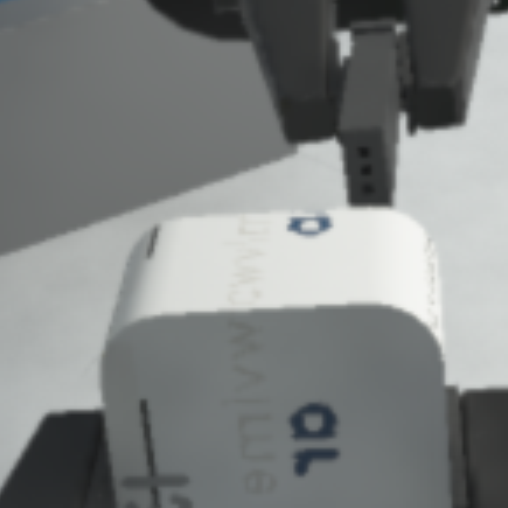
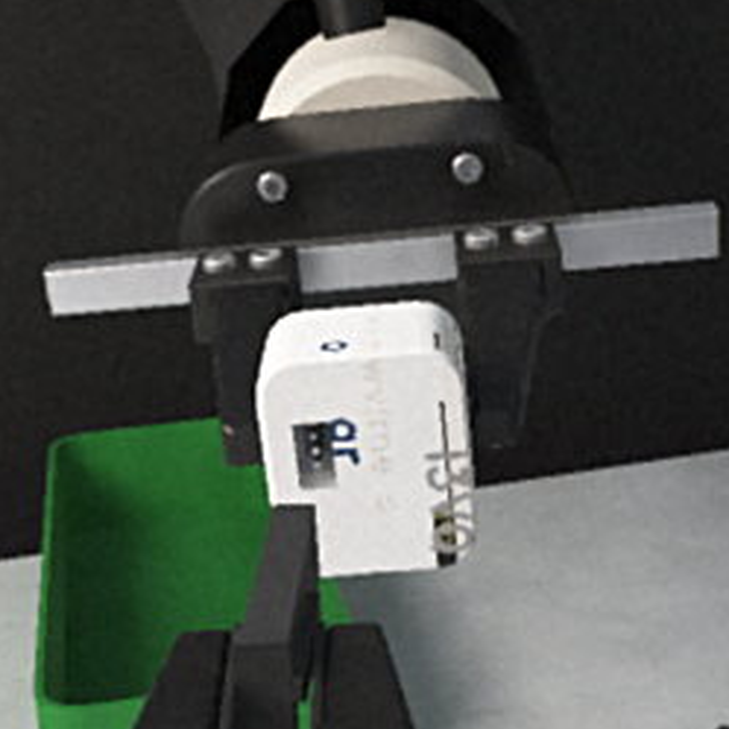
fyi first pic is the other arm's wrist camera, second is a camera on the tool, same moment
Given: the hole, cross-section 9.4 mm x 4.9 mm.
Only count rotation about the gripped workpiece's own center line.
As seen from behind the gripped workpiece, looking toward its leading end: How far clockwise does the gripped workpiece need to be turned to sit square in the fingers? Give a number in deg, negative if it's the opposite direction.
0
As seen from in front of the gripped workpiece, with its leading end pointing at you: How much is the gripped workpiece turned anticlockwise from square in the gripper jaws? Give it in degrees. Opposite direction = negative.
0
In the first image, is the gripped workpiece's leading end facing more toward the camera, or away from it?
toward
